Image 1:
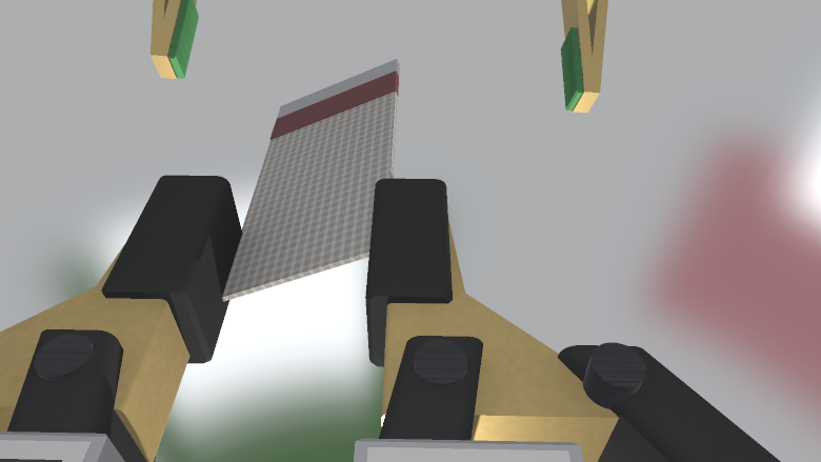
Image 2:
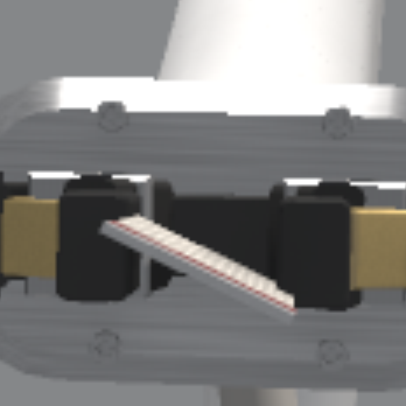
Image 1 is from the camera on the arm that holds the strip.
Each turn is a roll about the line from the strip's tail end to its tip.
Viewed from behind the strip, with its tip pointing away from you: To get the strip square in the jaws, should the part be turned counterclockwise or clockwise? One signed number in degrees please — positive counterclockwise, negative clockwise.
-24
